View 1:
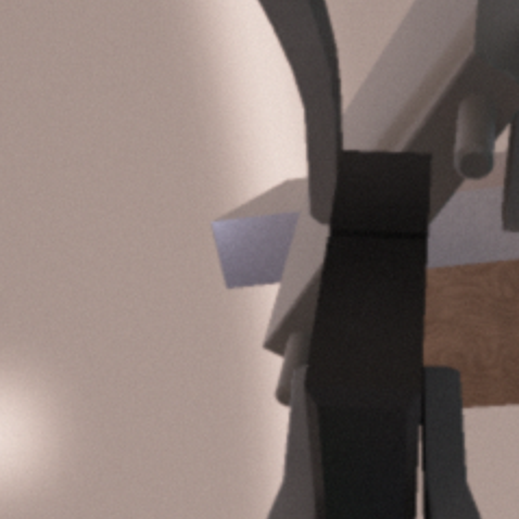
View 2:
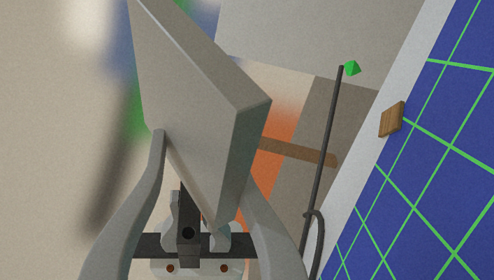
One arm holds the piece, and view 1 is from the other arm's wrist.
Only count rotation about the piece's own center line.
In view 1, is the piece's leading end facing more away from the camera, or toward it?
Toward

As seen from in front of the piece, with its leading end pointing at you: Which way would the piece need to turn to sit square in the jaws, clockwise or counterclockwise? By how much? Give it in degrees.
Counterclockwise, 31°
